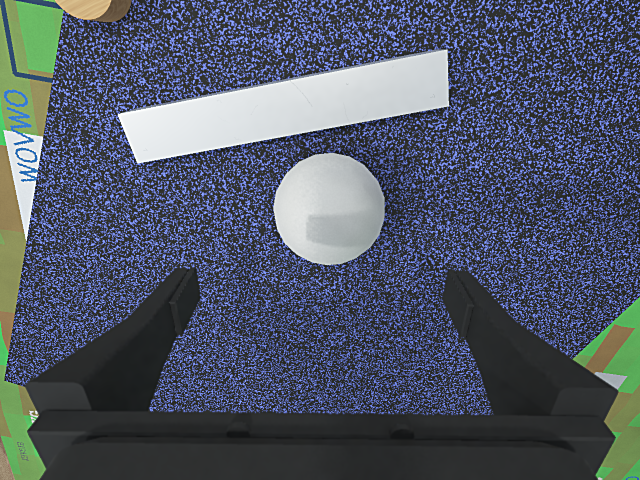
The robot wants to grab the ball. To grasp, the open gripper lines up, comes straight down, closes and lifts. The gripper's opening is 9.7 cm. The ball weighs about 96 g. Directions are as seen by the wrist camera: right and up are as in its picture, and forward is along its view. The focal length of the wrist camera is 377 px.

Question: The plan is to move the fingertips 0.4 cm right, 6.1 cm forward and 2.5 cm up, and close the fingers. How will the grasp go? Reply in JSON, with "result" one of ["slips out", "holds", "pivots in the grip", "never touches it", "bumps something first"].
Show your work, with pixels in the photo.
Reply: Open fingertips: [242, 225] and [416, 227]
Their height above the table: 5.8 cm
Way in: clear.
The fingers overlap it by 1.0 cm from their tips.
They meet a corner or a slope.
That's too steep for friction to hold.
Answer: {"result": "slips out"}
